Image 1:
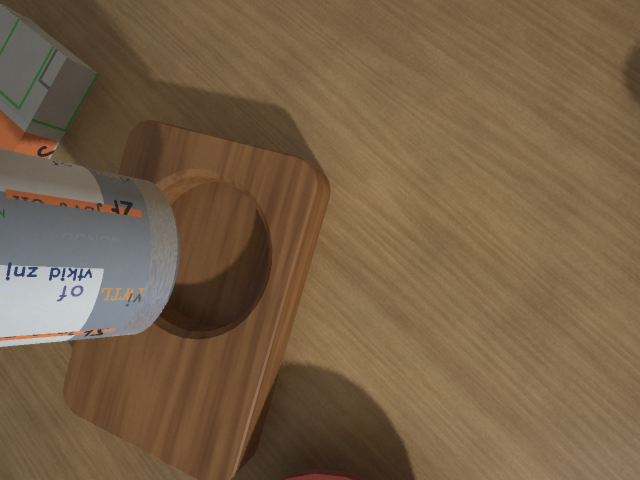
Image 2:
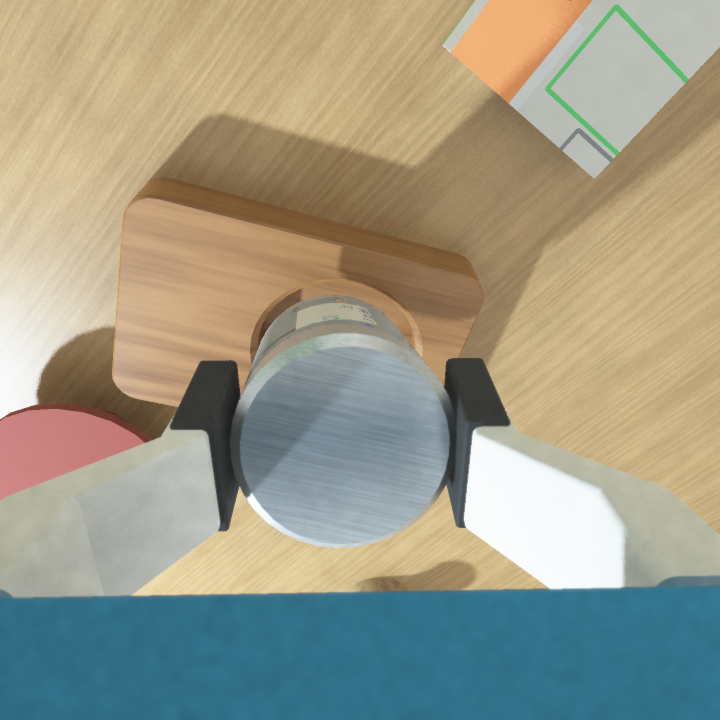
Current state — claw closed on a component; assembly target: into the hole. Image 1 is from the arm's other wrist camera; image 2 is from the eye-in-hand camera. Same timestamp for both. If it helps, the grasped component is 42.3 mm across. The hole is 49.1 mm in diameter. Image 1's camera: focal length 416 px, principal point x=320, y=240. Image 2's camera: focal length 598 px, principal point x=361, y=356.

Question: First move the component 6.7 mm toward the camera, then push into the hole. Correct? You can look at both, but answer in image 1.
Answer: No. Swing the component's back end 4 deg down in the image and 21 deg toward the camera, pivoting on its leading end. Then make that move, and push it straight in.
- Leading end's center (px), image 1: x=139, y=256
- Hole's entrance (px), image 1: x=193, y=253
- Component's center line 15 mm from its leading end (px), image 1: x=82, y=253
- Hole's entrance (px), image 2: x=336, y=356
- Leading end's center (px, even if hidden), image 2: x=332, y=368
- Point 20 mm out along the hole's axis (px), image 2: x=336, y=396
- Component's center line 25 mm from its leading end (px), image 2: x=336, y=394
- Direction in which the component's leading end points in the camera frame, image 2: [-0.09, -0.22, 0.97]
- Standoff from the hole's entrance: 16.2 mm
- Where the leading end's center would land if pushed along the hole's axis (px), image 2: x=333, y=338
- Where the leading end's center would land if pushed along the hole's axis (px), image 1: x=175, y=256
